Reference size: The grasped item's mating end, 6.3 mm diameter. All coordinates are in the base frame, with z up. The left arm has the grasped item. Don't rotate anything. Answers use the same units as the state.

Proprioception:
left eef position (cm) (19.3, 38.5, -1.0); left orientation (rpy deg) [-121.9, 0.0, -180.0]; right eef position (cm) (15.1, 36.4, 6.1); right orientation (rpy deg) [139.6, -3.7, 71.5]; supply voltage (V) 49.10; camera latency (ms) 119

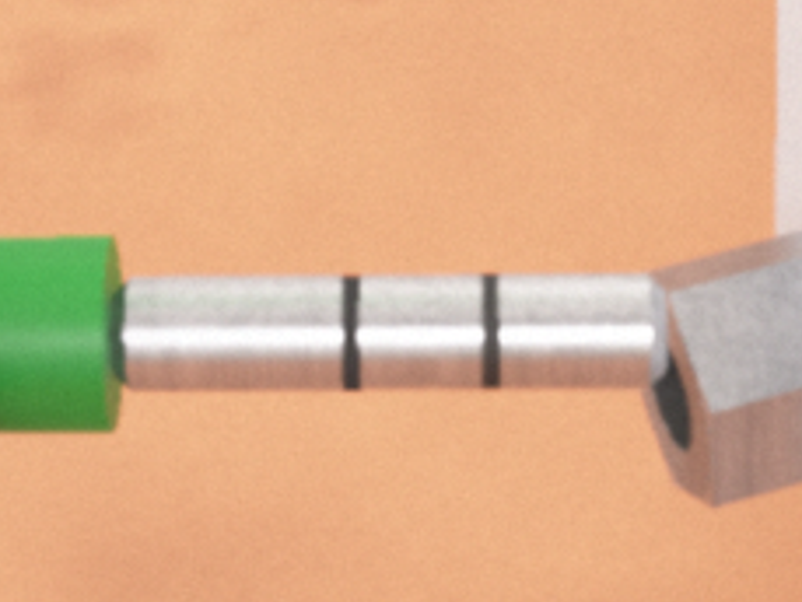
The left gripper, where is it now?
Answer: (19.3, 38.5, -1.0)
